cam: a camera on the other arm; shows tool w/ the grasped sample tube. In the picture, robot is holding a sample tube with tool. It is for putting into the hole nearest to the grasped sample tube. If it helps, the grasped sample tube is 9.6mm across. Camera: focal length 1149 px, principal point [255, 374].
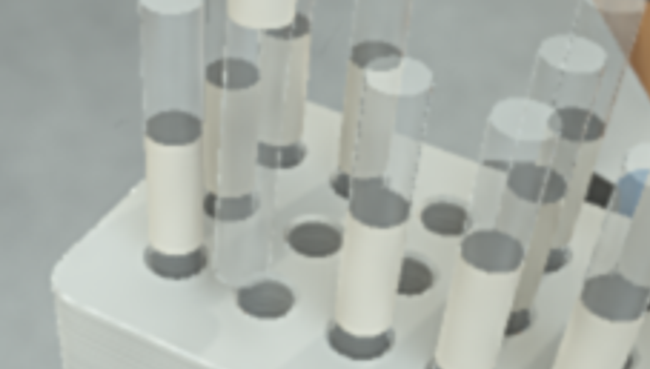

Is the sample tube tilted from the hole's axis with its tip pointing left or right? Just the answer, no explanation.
left
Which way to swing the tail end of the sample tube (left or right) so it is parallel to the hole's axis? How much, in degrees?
2 degrees left
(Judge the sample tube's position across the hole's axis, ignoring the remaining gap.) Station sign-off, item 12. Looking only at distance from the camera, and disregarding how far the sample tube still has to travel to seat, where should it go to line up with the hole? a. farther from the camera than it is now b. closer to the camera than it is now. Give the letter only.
a
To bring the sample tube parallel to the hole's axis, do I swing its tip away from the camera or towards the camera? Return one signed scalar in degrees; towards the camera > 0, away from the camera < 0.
-5
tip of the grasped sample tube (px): [241, 271]
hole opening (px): [265, 294]
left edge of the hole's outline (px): [237, 293]
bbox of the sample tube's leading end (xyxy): [216, 256, 265, 287]
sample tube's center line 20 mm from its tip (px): [248, 172]
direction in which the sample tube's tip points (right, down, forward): [-0.07, 0.73, 0.68]
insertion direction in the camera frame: [-0.04, 0.67, 0.74]
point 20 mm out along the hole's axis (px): [271, 206]
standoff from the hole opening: 6.2 mm
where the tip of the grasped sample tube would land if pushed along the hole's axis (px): [240, 297]
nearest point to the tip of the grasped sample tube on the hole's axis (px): [267, 268]
